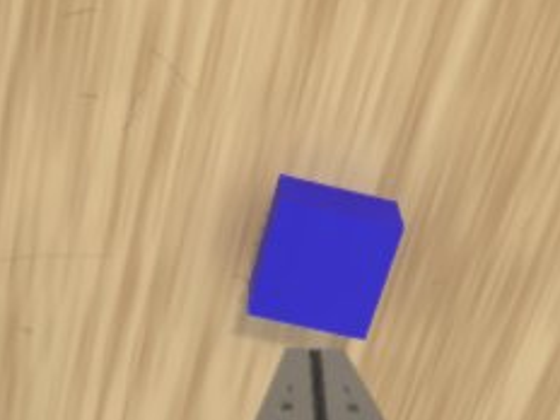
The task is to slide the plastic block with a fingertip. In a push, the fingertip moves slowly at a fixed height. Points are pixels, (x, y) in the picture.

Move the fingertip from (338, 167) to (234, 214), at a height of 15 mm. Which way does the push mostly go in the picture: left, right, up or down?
left

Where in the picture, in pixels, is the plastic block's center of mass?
(322, 257)

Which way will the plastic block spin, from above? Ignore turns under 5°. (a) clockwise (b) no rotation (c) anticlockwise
c
